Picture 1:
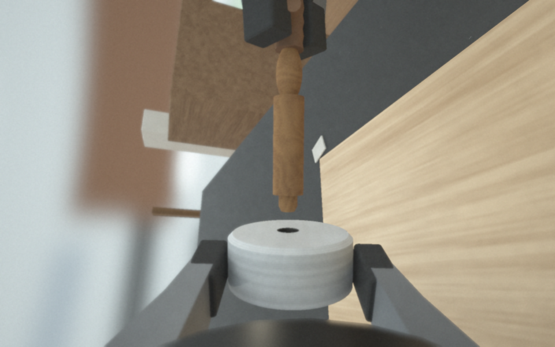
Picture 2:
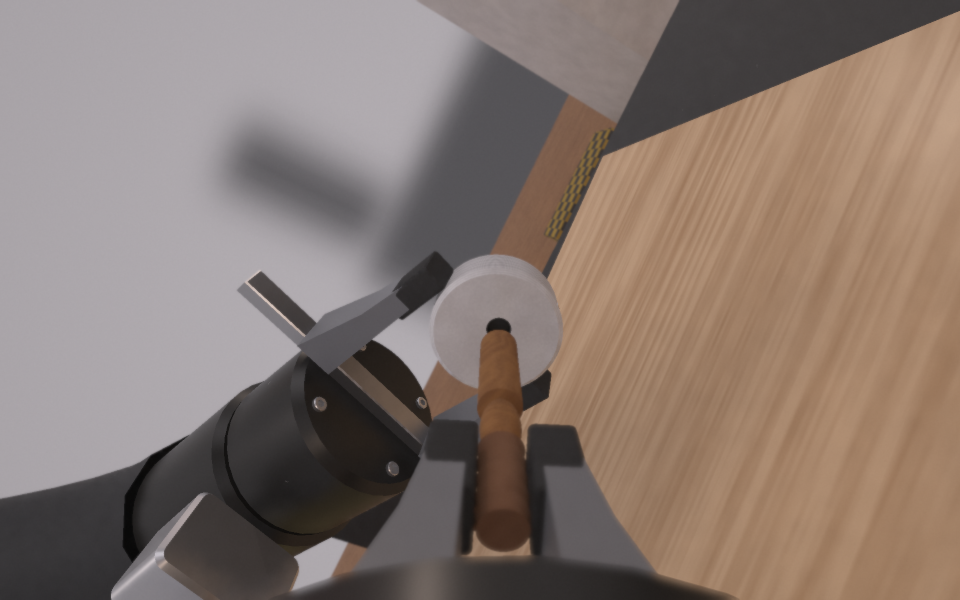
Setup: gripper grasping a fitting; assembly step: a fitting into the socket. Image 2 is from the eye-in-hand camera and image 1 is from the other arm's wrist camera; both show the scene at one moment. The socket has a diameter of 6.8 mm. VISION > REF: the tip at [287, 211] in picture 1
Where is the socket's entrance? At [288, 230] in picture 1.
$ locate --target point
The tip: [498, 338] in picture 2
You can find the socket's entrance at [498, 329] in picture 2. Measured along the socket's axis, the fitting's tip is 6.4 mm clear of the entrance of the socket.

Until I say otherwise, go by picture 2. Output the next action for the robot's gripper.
It's lined up and straight, so slide it straight in.
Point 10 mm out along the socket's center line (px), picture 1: [288, 200]
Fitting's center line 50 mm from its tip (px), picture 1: [289, 57]
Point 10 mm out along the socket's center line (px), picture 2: [498, 343]
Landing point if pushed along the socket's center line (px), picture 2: [498, 329]
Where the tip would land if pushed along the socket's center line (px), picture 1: [287, 230]
